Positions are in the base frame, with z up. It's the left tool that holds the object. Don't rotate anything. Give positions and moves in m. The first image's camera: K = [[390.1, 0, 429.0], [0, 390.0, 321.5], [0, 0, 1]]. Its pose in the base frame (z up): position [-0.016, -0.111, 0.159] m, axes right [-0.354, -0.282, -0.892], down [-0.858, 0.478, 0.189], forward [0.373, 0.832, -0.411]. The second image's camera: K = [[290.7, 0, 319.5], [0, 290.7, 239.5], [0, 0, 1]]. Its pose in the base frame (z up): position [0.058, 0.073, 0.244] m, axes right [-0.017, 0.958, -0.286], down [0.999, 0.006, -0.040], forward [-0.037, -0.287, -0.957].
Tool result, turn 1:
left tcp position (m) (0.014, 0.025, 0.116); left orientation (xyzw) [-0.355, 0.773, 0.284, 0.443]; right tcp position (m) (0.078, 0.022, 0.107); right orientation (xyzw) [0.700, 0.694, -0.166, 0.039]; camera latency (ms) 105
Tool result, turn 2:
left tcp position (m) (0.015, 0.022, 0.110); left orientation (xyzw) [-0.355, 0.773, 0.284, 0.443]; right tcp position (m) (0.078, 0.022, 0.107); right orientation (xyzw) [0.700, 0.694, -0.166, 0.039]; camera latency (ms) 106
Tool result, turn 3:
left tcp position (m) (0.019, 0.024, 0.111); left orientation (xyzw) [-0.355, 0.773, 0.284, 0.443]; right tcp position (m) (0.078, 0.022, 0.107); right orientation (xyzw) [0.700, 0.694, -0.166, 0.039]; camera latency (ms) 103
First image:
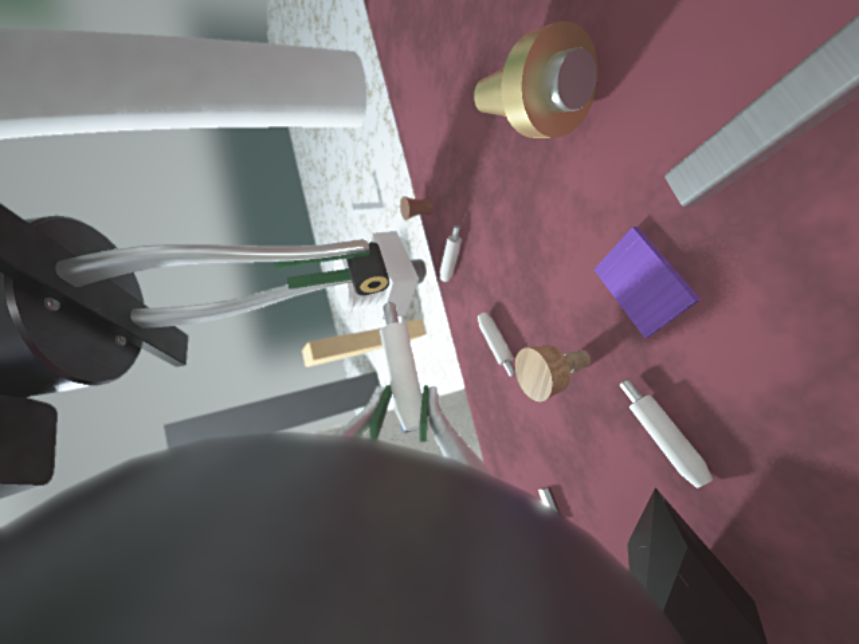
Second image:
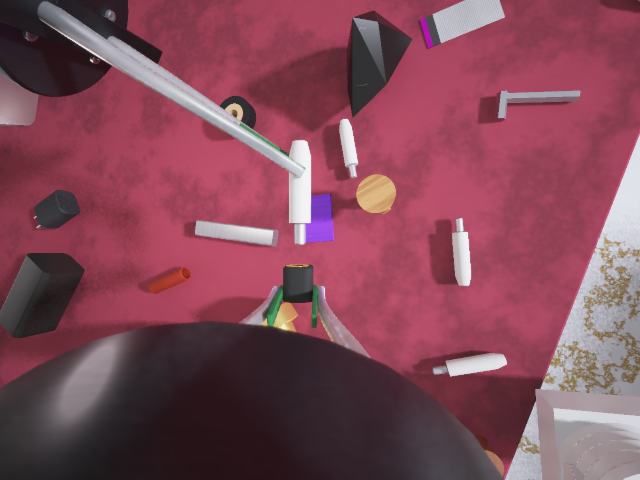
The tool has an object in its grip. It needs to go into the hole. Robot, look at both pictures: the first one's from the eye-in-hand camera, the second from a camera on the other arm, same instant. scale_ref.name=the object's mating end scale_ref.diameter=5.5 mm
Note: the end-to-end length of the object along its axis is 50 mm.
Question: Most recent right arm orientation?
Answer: [0.700, 0.694, -0.166, 0.039]

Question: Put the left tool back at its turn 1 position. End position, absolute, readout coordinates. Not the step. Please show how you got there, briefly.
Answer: Now at (0.019, 0.024, 0.111)
Move by (-0.005, 0.001, 0.005)
x: 0.019 - 0.005 = 0.014
y: 0.024 + 0.001 = 0.025
z: 0.111 + 0.005 = 0.116
=> (0.014, 0.025, 0.116)
